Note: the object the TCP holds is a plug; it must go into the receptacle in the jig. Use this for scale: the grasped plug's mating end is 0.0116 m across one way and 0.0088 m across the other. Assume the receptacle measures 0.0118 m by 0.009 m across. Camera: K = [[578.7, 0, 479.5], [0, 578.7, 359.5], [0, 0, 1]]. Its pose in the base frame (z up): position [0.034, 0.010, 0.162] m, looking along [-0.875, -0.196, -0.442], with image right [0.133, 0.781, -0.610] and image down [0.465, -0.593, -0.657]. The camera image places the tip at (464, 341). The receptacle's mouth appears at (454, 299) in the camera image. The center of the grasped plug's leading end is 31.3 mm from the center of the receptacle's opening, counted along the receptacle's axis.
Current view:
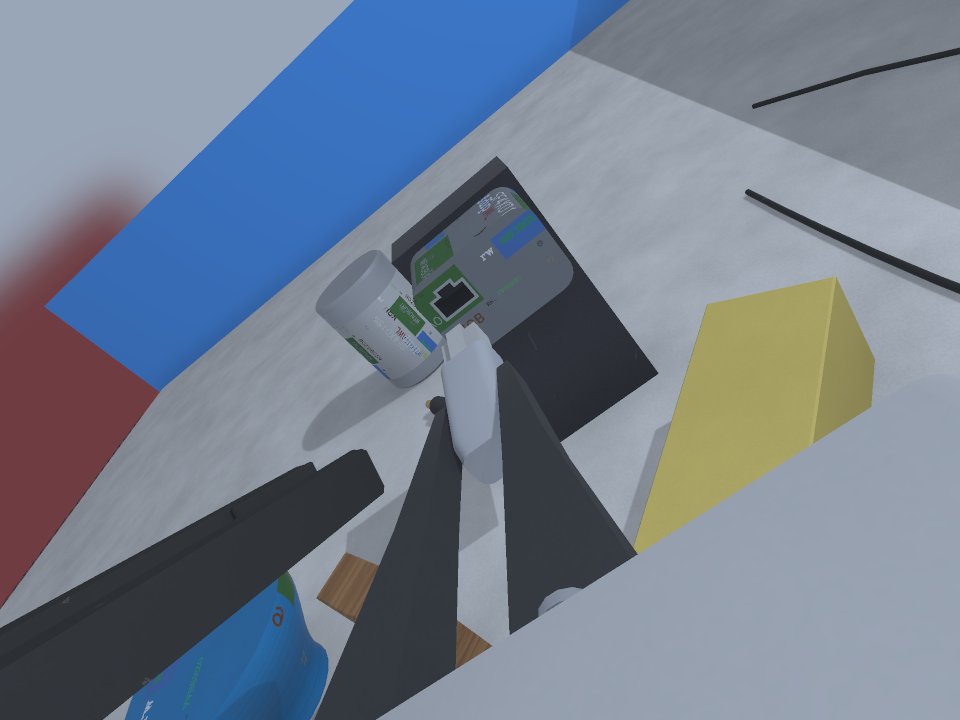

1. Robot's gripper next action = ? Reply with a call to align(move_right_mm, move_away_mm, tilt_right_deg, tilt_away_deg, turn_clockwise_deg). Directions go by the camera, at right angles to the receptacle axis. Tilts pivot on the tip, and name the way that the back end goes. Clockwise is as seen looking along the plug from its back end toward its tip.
align(0.0, 0.0, -1, 0, 0)
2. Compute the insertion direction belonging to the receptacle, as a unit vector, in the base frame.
[-1.00, 0.00, 0.00]
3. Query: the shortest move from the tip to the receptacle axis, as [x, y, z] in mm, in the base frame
[0.0, 0.0, 0.0]
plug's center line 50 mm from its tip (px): (494, 448)
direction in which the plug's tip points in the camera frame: [-0.14, -0.46, 0.88]
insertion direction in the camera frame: [-0.13, -0.47, 0.88]
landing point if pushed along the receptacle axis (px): (454, 299)
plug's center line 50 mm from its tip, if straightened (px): (492, 449)
